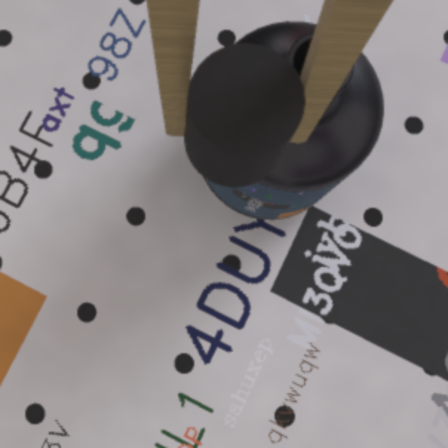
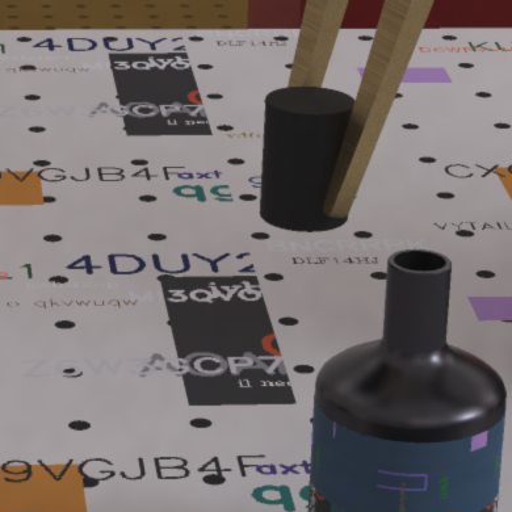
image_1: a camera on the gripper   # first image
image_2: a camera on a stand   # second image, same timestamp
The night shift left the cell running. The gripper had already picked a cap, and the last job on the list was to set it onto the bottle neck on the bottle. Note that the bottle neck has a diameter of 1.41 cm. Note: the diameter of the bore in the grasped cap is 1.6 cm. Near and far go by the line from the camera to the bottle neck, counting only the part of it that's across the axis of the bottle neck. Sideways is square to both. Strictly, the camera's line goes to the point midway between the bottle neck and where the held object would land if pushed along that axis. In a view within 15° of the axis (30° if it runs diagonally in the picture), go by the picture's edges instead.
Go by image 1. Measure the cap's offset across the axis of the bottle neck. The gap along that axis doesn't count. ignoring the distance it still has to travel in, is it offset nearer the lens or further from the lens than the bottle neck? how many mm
nearer the lens, 25.1 mm

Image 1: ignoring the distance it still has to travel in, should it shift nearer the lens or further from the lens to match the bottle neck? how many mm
further from the lens, 25.1 mm
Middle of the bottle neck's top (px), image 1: [320, 63]
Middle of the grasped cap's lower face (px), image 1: [233, 139]
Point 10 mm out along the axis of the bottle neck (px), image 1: [330, 47]
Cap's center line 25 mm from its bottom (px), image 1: [245, 101]
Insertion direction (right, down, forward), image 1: [0.02, 0.24, 0.97]
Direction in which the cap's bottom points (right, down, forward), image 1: [0.04, 0.26, 0.96]
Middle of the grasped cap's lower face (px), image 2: [303, 216]
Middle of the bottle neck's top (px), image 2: [419, 261]
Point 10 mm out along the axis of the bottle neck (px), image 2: [422, 218]
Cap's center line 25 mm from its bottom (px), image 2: [309, 108]
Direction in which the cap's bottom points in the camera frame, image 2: [-0.04, 0.92, 0.39]
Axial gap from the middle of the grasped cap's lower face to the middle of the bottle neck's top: 7.1 mm
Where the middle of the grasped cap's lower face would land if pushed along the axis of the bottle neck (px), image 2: [302, 246]
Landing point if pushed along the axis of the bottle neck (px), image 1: [230, 147]

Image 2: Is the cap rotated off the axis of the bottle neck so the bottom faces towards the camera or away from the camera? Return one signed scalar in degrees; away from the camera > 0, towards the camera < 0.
-1.5

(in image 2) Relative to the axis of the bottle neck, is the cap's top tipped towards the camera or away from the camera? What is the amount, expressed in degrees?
Away, 1.5°

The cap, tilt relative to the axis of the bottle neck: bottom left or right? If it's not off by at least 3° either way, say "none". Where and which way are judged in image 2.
none

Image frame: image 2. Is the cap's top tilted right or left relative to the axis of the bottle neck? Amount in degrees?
Right, 0.4°
